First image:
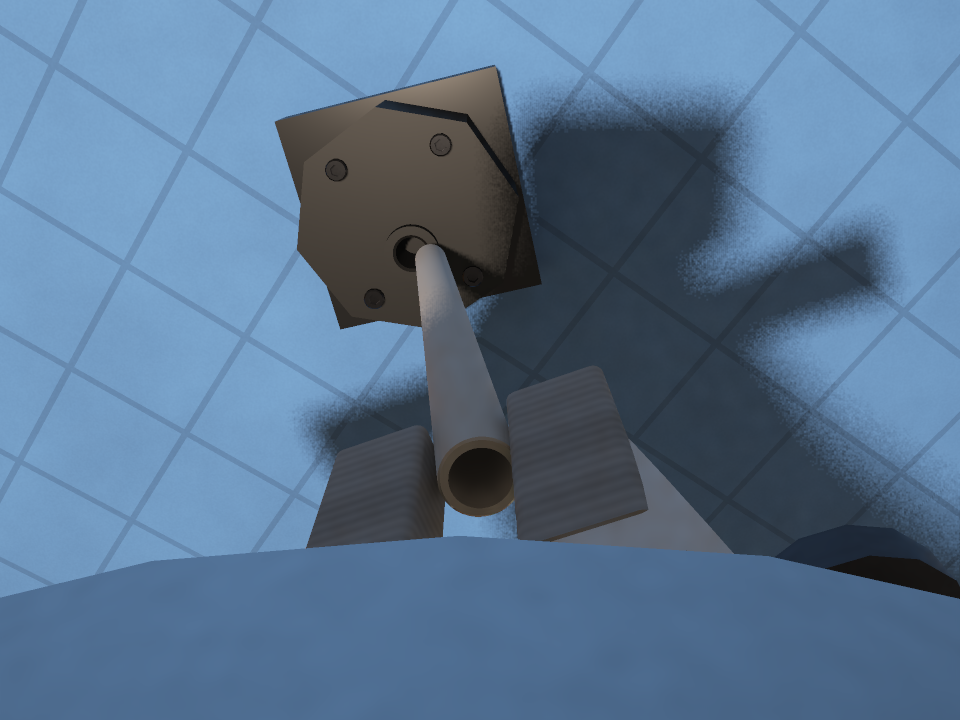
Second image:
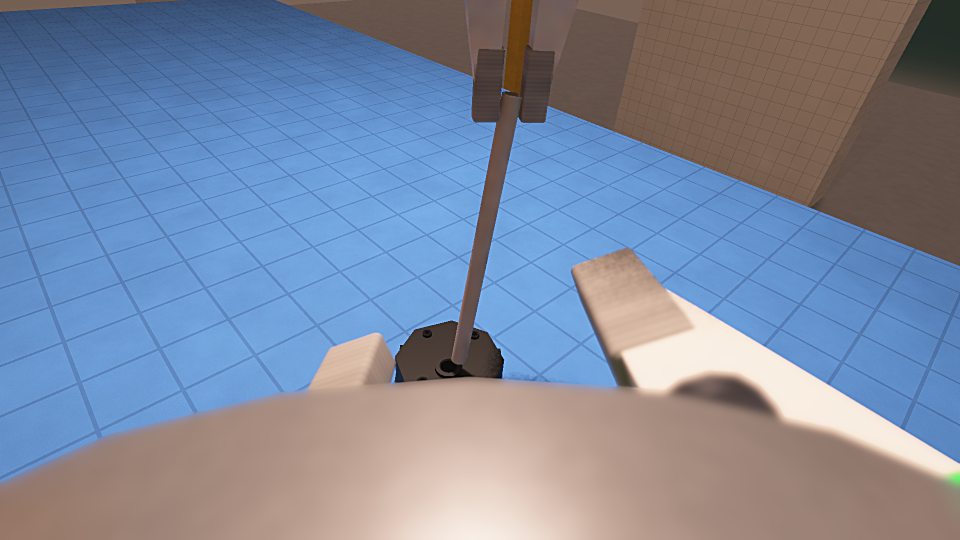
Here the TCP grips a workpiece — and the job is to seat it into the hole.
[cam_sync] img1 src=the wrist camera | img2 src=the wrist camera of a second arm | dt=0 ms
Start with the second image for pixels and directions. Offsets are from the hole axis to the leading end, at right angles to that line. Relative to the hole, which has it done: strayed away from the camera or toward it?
toward

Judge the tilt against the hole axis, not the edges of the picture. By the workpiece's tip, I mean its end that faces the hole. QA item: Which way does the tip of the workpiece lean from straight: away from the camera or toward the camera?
The tip leans 5° toward the camera.

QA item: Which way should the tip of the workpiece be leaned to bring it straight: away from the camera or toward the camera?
The tip should be leaned 5° away from the camera.

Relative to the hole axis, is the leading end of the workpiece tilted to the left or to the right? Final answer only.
Left

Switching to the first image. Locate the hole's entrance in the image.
[411, 253]

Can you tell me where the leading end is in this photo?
[430, 259]

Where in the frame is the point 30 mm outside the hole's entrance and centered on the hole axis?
[401, 287]

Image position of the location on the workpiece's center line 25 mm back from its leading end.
[434, 276]

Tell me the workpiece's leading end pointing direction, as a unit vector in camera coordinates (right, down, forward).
[-0.09, -0.27, 0.96]

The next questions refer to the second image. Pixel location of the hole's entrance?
[448, 365]

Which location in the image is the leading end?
[458, 359]

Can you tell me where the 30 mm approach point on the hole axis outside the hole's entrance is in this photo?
[450, 324]

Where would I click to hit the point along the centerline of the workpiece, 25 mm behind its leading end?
[466, 321]

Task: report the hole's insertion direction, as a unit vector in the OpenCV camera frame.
[-0.06, 0.79, 0.61]

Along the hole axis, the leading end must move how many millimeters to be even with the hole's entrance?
6.3 mm

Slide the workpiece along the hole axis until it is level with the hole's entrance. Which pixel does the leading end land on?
[458, 367]

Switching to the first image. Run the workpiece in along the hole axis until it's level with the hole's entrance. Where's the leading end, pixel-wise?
[431, 253]

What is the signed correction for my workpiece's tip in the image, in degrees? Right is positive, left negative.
5°

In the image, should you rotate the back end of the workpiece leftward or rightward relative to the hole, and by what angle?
Leftward, 5°
